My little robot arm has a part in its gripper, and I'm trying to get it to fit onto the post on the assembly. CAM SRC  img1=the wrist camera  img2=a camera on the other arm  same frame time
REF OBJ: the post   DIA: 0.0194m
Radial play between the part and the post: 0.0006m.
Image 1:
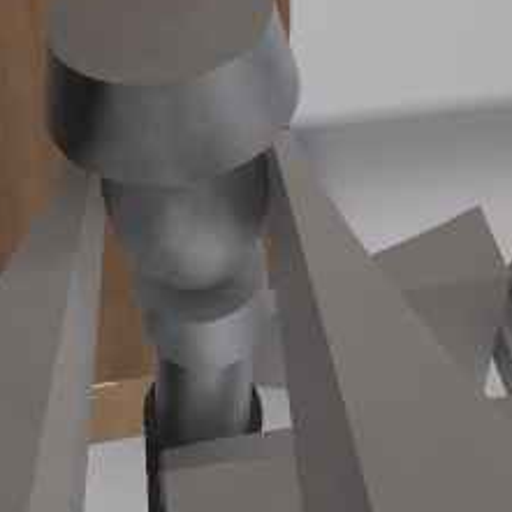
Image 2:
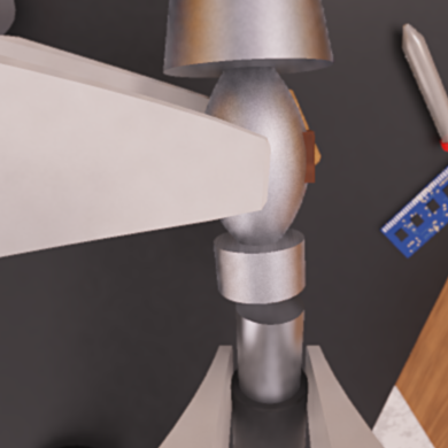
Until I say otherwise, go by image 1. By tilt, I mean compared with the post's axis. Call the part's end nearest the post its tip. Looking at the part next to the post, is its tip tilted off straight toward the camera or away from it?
Its tip is tilted off away from the camera.
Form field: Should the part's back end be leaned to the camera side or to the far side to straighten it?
The back end should be leaned 3° to the far side.
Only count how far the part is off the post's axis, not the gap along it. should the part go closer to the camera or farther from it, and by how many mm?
farther from the camera, 2.3 mm
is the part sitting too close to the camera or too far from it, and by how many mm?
too close to the camera, 2.3 mm
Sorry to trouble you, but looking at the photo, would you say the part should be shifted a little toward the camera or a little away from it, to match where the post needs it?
away
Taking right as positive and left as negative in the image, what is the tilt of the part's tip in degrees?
6°
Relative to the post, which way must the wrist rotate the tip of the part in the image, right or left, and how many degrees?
Left, 6 degrees
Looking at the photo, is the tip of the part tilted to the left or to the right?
To the right.
